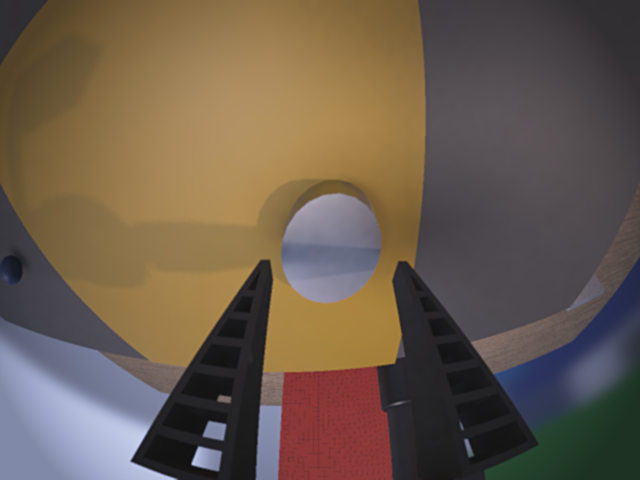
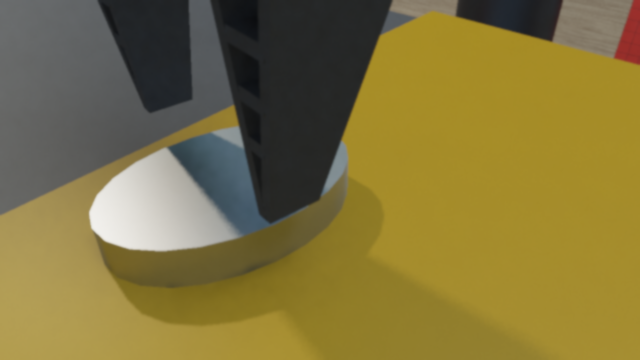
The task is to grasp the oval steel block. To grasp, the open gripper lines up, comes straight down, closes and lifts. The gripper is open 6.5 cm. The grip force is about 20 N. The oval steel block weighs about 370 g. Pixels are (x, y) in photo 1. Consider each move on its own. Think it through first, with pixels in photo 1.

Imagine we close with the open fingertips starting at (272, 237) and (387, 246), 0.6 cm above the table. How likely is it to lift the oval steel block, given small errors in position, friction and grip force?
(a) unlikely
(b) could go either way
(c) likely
Way in: clear.
The fingers overlap it by 0.8 cm from their tips.
Width at the pads: 5.3 cm
Once gripped, the pads press on it head-on.
Weight: about 370 g
Center of mass: (330, 250), 0.5 cm horizontally from the middle of where it's gripped
The pads can hold that.
Answer: c

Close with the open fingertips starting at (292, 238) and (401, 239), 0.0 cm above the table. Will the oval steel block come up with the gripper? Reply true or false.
Way in: a finger hits the oval steel block at (281, 253).
Answer: false
